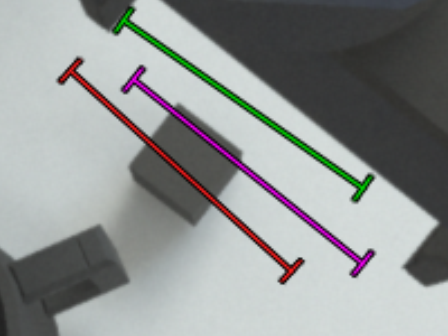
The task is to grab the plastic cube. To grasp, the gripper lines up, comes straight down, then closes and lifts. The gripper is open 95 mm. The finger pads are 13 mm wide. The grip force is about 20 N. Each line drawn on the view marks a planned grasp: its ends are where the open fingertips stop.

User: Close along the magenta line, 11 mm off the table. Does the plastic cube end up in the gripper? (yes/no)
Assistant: yes
